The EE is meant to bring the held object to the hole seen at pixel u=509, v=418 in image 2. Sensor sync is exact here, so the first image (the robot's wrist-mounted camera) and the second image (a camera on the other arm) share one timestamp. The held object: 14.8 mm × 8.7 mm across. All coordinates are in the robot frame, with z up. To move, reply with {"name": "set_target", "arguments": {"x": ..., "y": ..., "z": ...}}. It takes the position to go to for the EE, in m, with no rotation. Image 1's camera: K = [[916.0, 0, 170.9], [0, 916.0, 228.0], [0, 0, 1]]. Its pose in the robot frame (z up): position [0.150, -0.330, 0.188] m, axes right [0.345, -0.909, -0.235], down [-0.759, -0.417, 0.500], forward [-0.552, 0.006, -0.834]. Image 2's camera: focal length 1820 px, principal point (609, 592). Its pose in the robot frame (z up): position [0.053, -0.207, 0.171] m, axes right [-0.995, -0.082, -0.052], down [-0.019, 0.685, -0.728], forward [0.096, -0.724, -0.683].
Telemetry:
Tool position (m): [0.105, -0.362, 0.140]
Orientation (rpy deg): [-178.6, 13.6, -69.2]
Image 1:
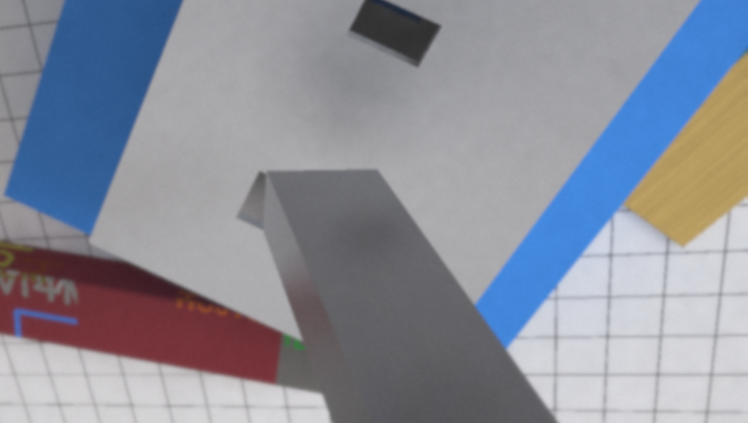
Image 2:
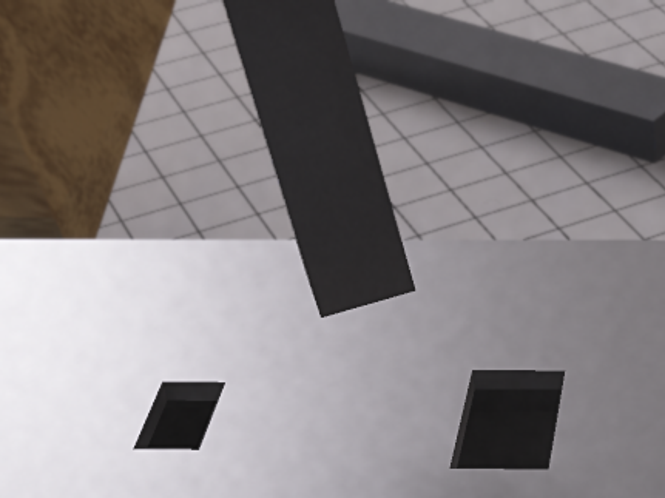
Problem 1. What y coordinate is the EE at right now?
-0.362
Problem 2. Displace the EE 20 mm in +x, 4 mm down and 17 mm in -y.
{"name": "set_target", "arguments": {"x": 0.125, "y": -0.379, "z": 0.136}}
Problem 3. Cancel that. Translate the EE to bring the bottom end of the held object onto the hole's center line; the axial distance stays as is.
{"name": "set_target", "arguments": {"x": 0.092, "y": -0.362, "z": 0.140}}
